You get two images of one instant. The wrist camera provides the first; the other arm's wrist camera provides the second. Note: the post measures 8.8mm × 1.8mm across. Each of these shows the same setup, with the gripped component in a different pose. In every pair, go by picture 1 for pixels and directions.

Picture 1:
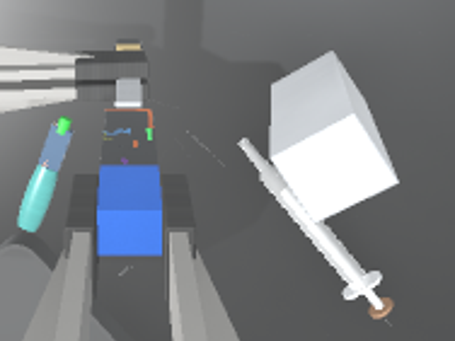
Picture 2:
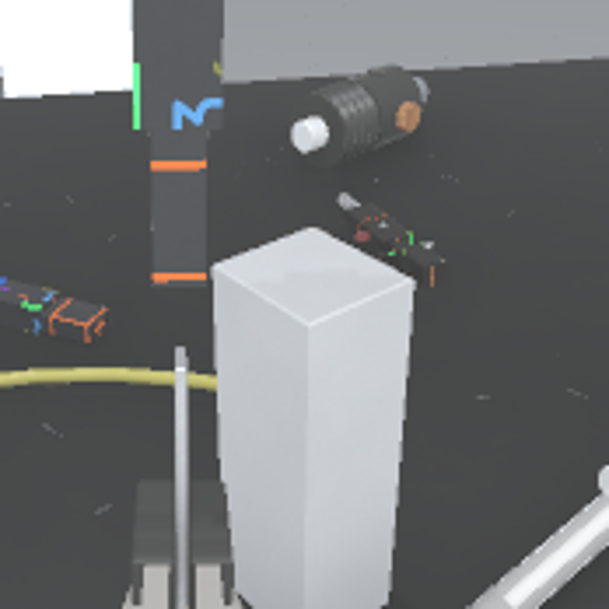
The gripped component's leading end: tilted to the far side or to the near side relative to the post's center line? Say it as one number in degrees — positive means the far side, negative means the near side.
0

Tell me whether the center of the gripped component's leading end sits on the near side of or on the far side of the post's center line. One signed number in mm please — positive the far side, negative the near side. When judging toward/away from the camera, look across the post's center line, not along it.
0.0

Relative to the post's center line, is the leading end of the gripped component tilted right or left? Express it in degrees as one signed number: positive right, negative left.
0
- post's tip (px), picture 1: [128, 105]
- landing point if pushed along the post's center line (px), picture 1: [128, 105]
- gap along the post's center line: 13.4 mm

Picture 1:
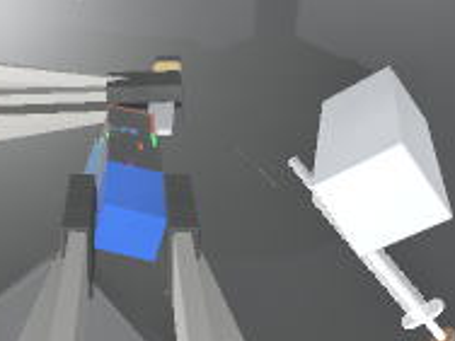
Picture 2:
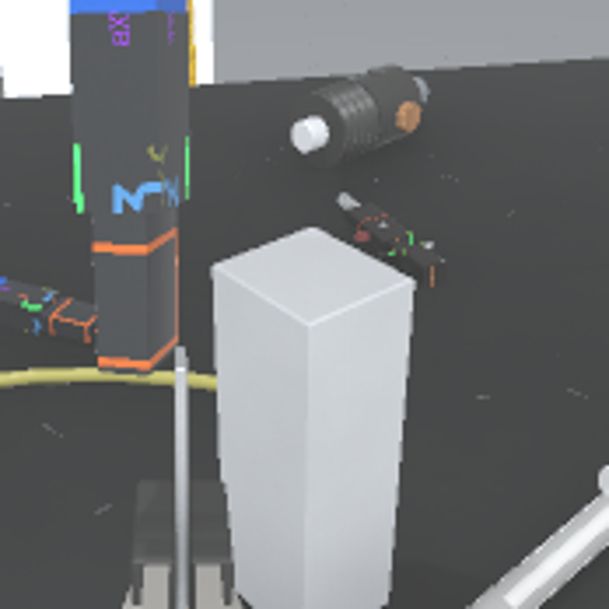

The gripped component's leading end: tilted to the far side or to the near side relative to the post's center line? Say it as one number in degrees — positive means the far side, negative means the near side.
2

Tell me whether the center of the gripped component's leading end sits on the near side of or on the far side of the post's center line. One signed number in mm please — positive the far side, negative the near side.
-3.7

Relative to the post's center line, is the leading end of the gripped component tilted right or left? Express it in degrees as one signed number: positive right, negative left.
-5
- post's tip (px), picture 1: [157, 132]
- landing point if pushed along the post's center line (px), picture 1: [129, 115]
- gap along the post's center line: 3.3 mm
